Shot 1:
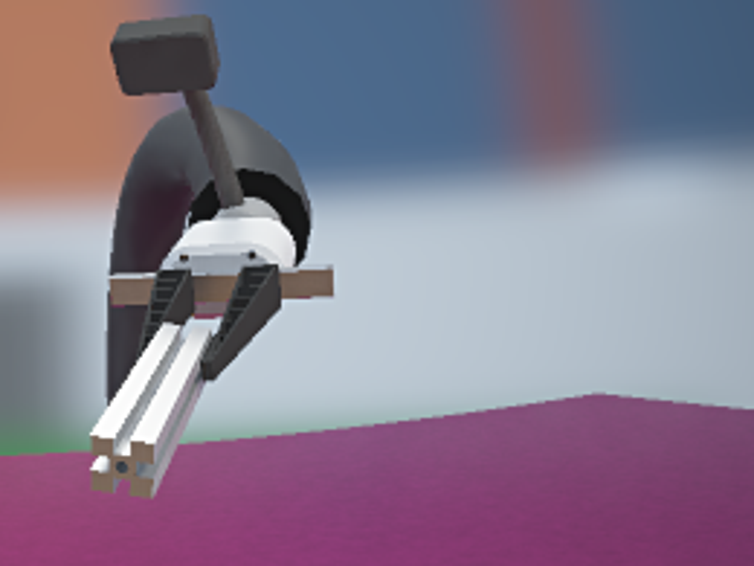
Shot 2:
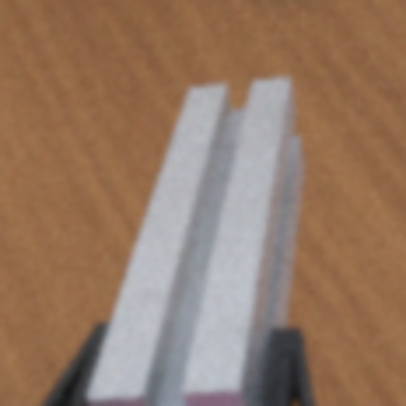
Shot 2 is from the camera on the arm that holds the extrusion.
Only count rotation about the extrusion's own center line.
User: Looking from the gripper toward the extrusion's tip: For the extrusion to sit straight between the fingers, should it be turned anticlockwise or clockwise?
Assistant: Clockwise
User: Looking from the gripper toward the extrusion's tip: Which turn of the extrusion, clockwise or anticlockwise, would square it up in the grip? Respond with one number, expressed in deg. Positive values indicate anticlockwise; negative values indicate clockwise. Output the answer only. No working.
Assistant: -7.1
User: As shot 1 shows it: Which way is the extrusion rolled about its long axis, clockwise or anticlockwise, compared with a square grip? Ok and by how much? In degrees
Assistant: 7.1 degrees clockwise
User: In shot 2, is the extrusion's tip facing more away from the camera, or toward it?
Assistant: Away
